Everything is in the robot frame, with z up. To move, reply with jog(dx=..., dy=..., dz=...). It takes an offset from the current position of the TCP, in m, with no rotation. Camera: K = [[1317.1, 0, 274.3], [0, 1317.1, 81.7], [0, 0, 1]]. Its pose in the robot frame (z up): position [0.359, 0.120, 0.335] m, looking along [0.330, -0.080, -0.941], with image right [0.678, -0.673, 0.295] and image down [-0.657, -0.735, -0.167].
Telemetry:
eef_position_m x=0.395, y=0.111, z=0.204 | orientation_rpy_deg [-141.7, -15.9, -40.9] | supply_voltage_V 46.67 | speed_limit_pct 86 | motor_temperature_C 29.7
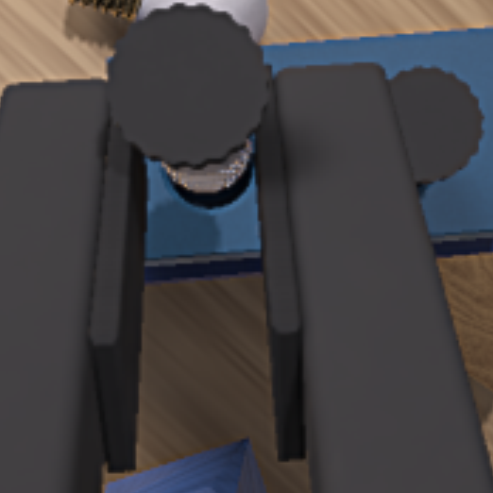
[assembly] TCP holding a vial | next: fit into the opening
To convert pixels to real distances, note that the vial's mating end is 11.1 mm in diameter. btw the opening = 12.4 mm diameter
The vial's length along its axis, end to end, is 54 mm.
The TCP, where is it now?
x=0.395, y=0.111, z=0.204
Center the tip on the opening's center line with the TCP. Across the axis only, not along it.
jog(dx=0.000, dy=0.000, dz=0.000)
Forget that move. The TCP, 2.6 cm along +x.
jog(dx=0.026, dy=0.000, dz=0.000)
